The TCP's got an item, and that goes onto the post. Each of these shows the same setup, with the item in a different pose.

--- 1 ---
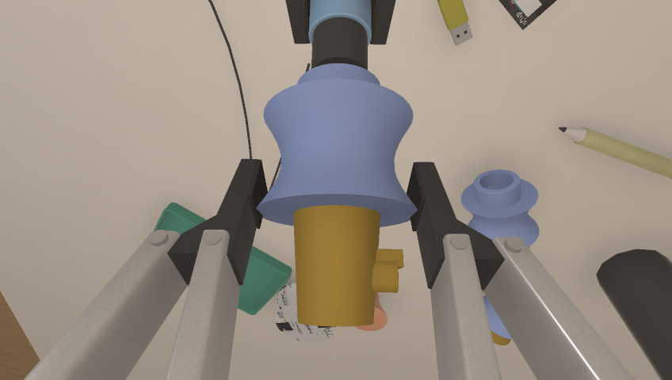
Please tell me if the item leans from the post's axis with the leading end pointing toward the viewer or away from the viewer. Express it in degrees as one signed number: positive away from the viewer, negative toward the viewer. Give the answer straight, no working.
0

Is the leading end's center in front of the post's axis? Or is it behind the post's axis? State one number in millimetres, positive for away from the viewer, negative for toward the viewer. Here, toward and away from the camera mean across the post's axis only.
-5.4
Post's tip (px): [339, 75]
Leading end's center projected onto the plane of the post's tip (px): [339, 68]
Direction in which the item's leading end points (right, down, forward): [0.01, -0.96, 0.29]

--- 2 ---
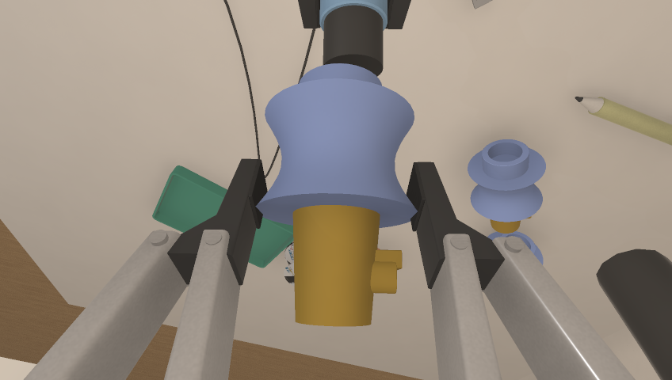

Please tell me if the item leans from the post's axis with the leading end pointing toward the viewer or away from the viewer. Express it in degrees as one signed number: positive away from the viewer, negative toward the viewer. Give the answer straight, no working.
10

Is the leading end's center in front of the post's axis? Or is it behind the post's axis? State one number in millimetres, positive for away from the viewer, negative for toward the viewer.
0.2
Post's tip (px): [352, 69]
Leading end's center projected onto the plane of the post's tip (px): [340, 69]
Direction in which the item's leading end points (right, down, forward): [0.03, -0.96, 0.29]

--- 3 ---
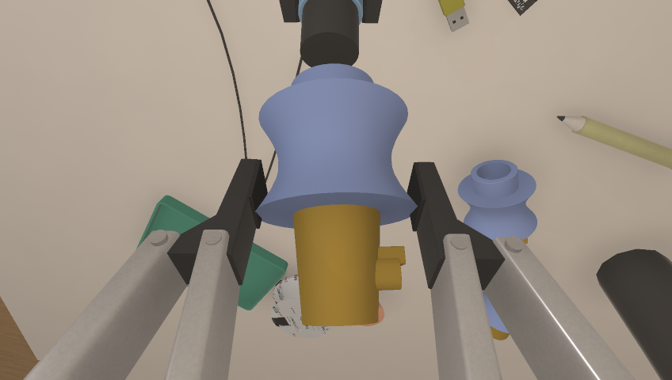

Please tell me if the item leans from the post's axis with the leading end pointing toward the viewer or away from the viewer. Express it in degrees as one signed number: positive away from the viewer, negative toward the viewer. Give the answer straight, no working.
1

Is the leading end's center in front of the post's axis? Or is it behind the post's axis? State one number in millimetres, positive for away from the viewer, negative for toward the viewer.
1.3
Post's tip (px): [329, 53]
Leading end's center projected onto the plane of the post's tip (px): [333, 56]
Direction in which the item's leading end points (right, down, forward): [-0.03, -0.95, 0.30]

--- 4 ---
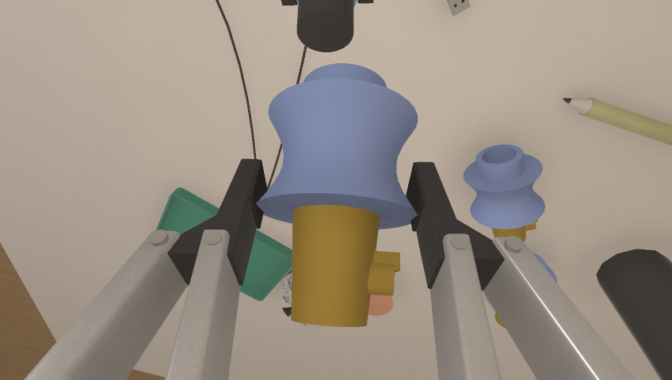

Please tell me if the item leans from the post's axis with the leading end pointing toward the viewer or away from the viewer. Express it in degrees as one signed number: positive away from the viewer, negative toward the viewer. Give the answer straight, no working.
0

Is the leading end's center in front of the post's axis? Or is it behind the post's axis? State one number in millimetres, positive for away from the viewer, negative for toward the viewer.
-0.3
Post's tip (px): [325, 32]
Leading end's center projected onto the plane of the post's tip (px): [345, 33]
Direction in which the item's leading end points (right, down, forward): [0.07, -0.96, 0.28]

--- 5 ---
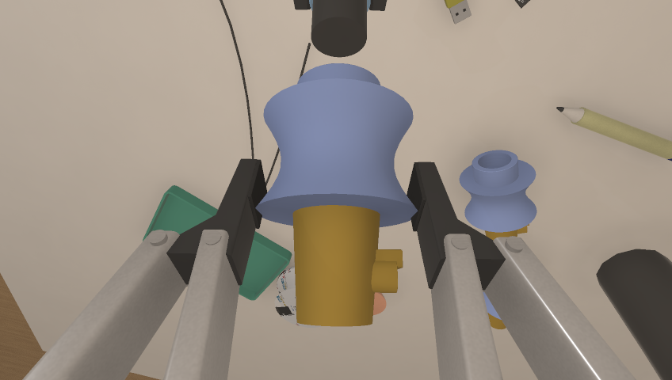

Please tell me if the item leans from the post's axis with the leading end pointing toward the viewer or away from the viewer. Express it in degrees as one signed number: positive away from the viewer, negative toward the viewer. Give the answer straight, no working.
0

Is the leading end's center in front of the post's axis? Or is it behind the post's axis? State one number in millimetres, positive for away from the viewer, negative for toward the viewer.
-3.3
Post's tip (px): [338, 38]
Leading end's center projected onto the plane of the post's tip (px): [340, 33]
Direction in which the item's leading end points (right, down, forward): [0.02, -0.96, 0.29]

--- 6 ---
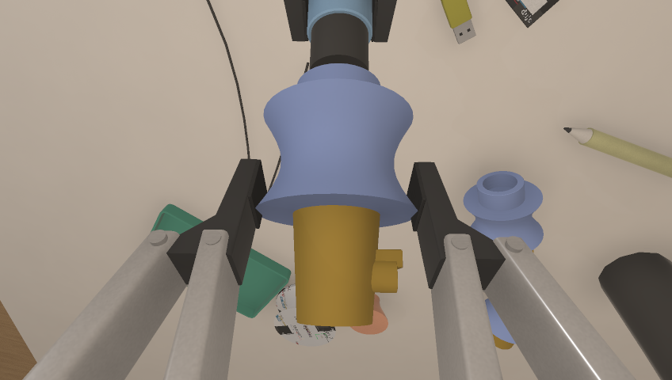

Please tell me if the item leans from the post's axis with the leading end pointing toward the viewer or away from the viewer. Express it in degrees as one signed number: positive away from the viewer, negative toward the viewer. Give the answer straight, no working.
0

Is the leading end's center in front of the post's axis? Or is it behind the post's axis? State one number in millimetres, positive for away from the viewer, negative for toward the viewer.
0.0
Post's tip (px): [339, 74]
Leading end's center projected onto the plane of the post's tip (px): [339, 74]
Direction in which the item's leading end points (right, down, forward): [0.02, -0.96, 0.29]

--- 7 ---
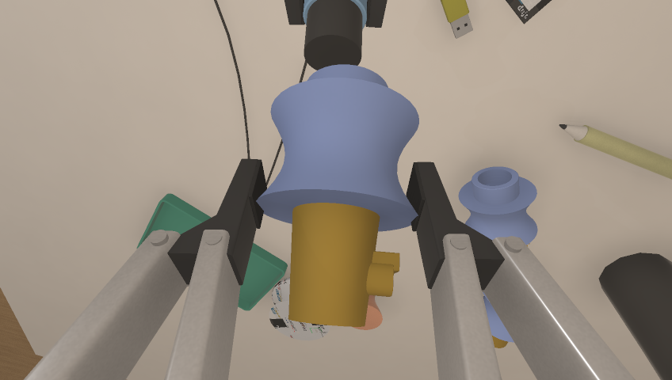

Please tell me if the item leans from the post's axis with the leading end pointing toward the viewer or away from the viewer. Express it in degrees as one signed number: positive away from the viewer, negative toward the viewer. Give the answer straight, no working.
1

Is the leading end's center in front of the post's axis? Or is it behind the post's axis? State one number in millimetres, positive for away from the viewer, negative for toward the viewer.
0.1
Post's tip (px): [332, 56]
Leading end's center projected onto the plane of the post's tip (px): [348, 57]
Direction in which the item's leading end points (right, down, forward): [0.09, -0.95, 0.31]
